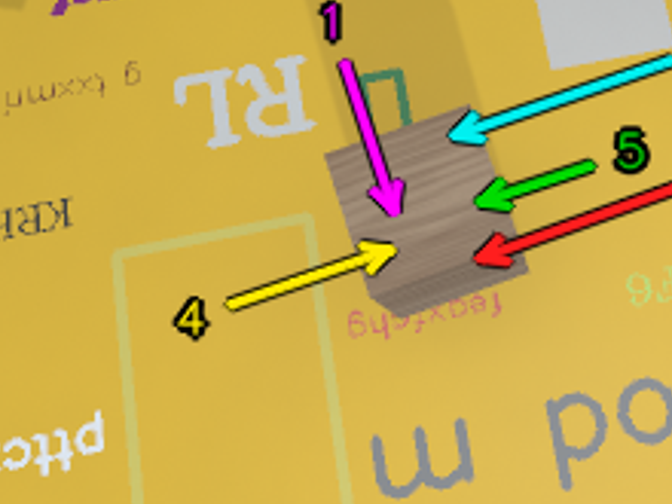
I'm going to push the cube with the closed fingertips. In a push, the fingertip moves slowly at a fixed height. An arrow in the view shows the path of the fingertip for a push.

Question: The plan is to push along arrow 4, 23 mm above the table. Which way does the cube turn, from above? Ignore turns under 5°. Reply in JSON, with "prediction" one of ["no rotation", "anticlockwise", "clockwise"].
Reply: {"prediction": "anticlockwise"}
